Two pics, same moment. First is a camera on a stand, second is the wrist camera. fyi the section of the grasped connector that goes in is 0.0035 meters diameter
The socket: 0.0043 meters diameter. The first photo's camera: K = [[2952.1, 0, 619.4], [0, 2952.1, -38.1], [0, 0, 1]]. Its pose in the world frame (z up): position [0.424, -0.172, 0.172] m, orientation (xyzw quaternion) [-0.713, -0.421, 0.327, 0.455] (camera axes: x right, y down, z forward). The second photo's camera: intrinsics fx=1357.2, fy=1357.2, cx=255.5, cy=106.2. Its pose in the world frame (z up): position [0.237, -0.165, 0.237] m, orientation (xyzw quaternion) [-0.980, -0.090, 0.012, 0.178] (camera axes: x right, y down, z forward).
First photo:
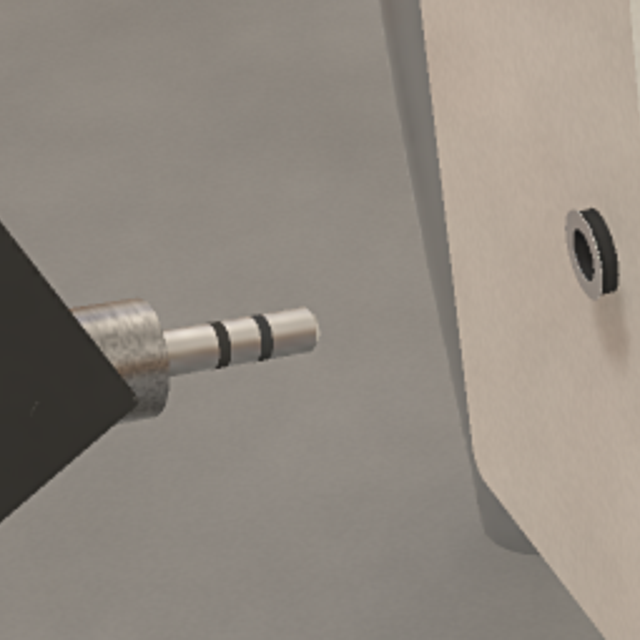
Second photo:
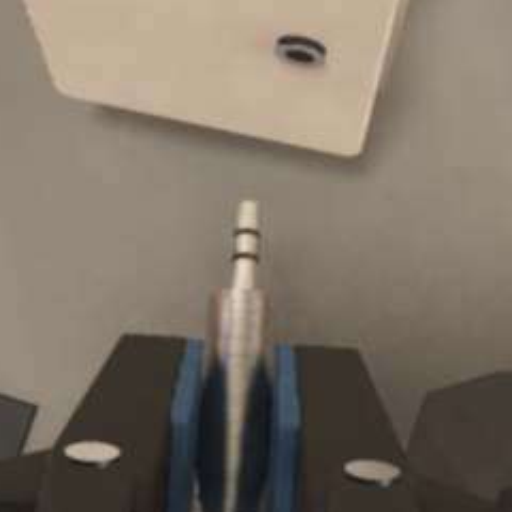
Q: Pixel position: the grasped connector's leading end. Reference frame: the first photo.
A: [312, 328]
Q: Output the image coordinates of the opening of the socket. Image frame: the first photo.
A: [584, 254]
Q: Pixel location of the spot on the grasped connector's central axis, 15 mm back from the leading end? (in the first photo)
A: [132, 359]
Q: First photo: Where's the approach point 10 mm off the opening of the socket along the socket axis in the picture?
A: [466, 287]
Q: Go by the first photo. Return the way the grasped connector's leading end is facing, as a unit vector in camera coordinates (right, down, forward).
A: [0.84, -0.09, 0.54]
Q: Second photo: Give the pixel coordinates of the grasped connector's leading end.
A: [249, 205]
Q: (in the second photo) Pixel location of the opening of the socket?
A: [299, 56]
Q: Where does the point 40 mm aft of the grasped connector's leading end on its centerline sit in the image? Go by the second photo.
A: [229, 506]
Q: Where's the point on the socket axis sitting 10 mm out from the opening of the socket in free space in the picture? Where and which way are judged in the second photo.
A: [284, 122]
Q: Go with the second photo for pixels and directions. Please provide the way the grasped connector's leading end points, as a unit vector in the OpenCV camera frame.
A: [0.06, -0.85, 0.52]
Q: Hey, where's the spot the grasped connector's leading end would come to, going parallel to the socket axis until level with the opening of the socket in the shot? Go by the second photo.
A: [284, 56]
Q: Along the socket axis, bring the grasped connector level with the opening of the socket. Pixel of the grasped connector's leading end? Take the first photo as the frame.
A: [575, 256]
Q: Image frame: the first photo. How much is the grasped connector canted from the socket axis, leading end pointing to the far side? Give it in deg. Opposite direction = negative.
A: 13
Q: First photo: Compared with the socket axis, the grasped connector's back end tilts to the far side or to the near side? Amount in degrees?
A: near side, 13 degrees
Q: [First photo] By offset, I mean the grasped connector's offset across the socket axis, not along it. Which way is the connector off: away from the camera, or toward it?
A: away
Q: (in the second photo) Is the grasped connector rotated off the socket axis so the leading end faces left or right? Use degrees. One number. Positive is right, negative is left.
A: -9
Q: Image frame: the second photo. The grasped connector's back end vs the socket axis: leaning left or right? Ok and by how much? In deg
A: right, 9 degrees
